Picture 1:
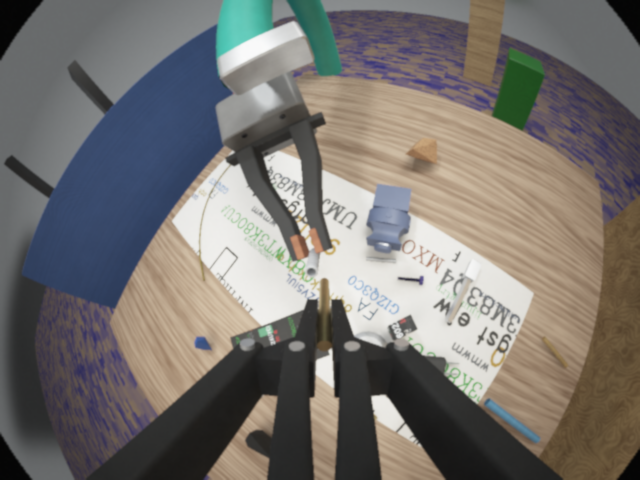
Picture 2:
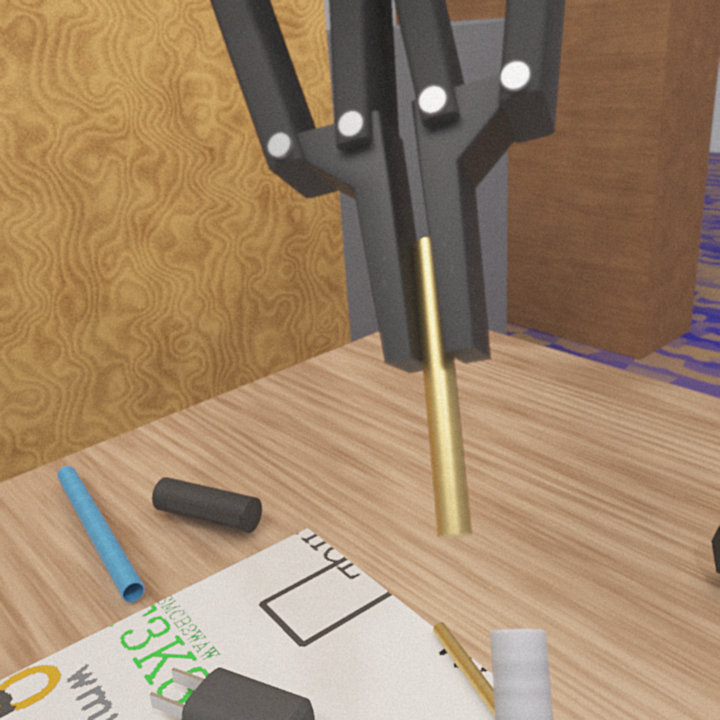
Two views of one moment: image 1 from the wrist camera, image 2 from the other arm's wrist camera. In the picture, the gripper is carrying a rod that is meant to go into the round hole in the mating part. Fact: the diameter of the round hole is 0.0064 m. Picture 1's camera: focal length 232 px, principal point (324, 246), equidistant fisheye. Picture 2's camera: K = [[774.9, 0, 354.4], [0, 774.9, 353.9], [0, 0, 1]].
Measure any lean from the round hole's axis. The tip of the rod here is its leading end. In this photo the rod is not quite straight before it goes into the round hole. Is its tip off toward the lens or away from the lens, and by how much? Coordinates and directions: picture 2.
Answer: Away from the lens, 2.5°
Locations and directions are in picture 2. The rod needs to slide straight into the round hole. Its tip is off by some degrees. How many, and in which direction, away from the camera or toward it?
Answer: 2.5 degrees, away from the camera.
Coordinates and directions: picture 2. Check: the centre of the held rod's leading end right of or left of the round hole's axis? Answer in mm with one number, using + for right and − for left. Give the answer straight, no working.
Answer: -9.3
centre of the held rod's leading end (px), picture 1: (324, 282)
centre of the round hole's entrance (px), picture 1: (311, 272)
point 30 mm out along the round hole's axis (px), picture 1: (306, 297)
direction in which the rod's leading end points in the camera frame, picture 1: [0.00, -0.32, 0.95]
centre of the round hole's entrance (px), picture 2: (517, 630)
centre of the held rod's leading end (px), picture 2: (454, 536)
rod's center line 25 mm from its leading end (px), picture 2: (441, 396)
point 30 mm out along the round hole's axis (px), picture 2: (504, 449)
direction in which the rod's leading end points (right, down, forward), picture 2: [0.05, 0.94, -0.35]
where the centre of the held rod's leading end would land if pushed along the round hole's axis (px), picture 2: (459, 631)
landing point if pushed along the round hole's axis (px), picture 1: (325, 270)
